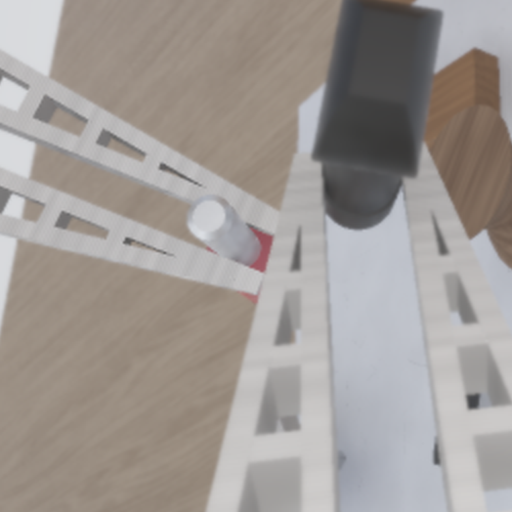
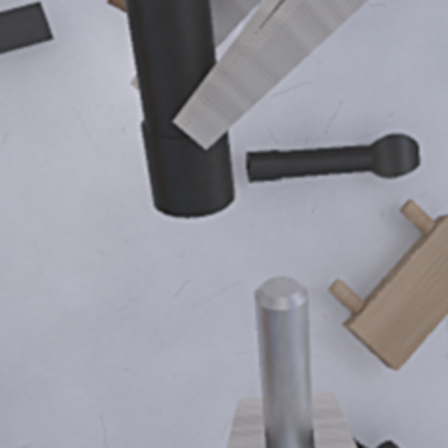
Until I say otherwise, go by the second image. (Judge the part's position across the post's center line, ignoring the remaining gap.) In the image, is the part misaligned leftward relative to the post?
Yes

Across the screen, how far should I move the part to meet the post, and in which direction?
11.7 mm to the right

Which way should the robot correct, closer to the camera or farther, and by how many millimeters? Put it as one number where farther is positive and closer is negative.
-22.9 mm

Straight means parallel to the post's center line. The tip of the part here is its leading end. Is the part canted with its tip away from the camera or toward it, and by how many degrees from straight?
Tip toward the camera, 3°
